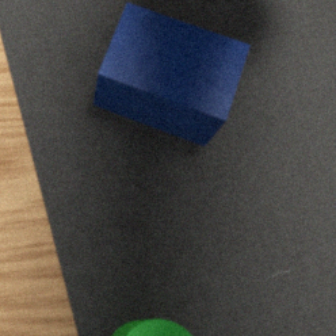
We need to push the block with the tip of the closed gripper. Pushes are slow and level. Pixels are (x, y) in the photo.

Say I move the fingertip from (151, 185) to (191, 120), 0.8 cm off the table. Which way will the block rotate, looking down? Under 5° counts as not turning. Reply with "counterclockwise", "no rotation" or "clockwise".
counterclockwise

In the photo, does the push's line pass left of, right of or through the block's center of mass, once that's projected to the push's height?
Right of it

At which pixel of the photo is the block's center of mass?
(167, 76)

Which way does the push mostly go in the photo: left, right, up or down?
up
